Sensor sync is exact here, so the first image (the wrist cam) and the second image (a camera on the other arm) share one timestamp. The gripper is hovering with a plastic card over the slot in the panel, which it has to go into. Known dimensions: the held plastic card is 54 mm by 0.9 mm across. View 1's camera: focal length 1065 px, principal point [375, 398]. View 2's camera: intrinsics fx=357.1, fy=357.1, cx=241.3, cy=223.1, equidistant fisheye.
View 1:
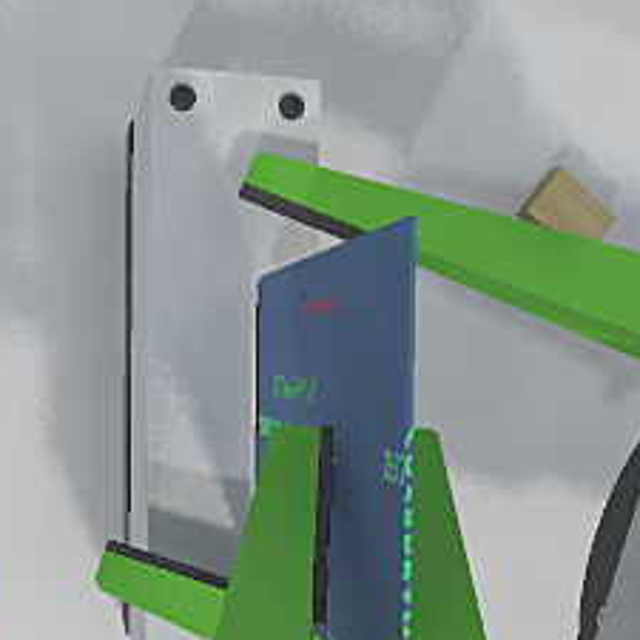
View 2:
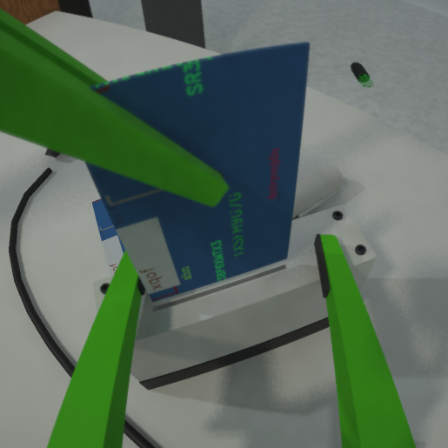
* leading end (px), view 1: [260, 425]
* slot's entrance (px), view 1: [260, 427]
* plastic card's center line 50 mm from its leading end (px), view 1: [326, 446]
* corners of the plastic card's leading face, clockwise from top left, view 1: [259, 284], [264, 284], [261, 564], [256, 564]
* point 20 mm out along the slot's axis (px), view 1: [282, 435]
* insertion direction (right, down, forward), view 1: [-0.29, -0.04, 0.96]
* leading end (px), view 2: [221, 279]
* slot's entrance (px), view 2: [220, 288]
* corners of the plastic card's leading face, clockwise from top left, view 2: [155, 299], [283, 258], [283, 260], [156, 301]
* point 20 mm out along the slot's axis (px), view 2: [216, 260]
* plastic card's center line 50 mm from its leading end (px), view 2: [206, 185]
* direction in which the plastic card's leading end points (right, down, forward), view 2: [0.03, 0.62, 0.78]
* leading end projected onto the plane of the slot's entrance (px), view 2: [222, 285]
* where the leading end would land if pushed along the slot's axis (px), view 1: [256, 423]

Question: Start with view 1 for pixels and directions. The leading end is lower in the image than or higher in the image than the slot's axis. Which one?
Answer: higher

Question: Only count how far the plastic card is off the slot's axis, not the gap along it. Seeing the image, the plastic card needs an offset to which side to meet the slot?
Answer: The right

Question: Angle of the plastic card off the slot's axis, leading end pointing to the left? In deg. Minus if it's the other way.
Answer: 0
